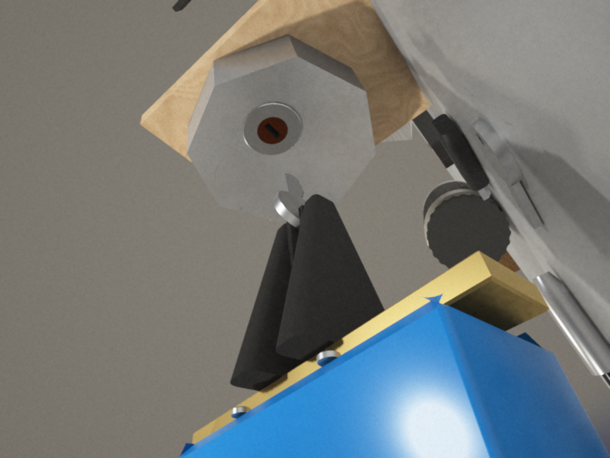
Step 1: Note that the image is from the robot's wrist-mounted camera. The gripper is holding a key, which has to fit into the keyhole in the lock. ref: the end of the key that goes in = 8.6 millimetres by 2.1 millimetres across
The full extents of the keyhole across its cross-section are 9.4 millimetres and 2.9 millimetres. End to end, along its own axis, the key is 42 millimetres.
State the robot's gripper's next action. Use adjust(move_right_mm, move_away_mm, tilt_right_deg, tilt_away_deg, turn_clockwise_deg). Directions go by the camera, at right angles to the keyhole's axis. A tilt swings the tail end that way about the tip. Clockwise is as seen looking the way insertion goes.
adjust(-3.1, -3.9, 0, 16, 15)
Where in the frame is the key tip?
[291, 177]
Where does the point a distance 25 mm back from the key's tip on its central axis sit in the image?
[297, 204]
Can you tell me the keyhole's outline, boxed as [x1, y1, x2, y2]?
[263, 122, 281, 138]
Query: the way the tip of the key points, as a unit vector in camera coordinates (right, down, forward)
[-0.13, -0.51, 0.85]
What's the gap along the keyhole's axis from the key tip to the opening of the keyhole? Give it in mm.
32.0 mm
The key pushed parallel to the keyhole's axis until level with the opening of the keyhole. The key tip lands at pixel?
[280, 136]
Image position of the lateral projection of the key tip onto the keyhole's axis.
[282, 172]
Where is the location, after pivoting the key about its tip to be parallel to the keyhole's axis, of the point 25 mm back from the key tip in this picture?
[301, 218]
